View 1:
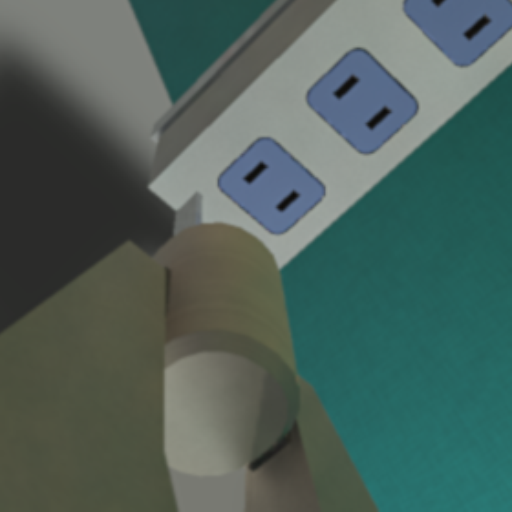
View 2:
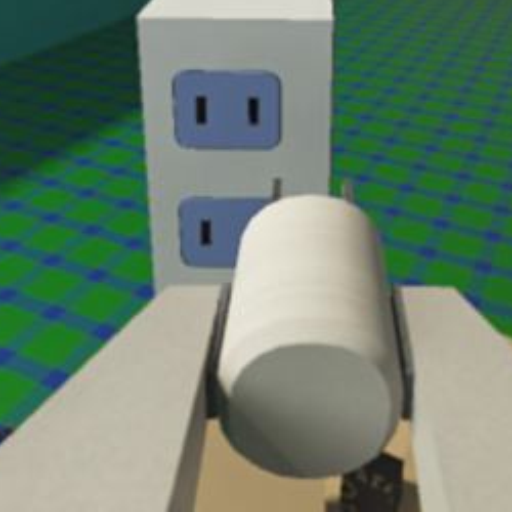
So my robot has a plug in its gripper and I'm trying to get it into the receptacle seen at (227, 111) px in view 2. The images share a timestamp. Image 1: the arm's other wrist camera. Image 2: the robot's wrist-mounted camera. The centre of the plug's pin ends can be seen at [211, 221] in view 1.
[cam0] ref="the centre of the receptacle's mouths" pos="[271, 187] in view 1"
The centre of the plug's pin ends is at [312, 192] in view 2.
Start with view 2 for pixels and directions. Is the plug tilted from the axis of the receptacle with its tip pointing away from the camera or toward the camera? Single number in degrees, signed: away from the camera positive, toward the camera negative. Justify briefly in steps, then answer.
If it were straight, the plug would be seen about 31° from end-on
It's seen about 31° from end-on
Its tail end leans 31 - 31 = 0°
So: 0
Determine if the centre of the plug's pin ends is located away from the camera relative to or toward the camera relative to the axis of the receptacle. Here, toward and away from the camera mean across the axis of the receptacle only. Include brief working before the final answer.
View 2: tip at [312, 192], receptacle at [227, 111]
View 1: tip at [211, 221], receptacle at [271, 187]
Let g be the gap along the axis, d the offset away from view 2's camera, and s the offset to the right in view 2
s ≈ 20.3 mm
In view 2 it looks 10.1 mm out along the axis: 0.43 g + 0.89 d - 0.13 s = 10.1
In view 1 it looks 4.6 mm out along the axis: 0.47 g - 0.39 d - 0.79 s = 4.6
Solving: g = 39.8 mm, d = -4.9 mm
So: Toward
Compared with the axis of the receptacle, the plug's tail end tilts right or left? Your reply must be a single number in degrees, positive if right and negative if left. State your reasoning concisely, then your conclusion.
Tip at [312, 192]
30 mm back along its center line: [310, 303]
If it were straight, that would be at [310, 303]
The difference has a component of 0.0 px left
At about 6.96 px/mm, that's 0.0 / 6.96 = 0.0 mm
Its tail end leans asin(0.0 / 30) = 0° that way
So: 0
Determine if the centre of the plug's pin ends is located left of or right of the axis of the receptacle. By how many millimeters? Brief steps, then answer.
Tip at [312, 192], receptacle at [227, 111]
Gap along the axis ≈ 40.2 mm
Pushed straight in, it lands at [313, 104]
Its miss has a component of 83.9 px right
Scale that way ≈ 4.14 px/mm
Offset = 83.9 / 4.14 = 20.3 mm
So: Right, 20.3 mm
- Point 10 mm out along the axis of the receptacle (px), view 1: [275, 204]
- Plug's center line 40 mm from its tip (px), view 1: [211, 366]
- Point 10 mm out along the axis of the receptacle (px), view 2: [222, 129]
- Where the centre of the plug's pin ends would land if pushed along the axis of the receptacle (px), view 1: [212, 144]
